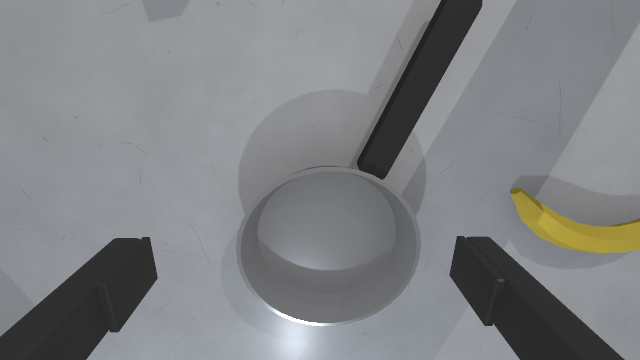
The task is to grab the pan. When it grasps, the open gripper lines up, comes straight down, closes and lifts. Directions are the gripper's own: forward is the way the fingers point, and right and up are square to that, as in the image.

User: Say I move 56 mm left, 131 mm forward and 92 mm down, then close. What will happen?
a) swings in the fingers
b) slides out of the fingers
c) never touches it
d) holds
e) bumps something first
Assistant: a
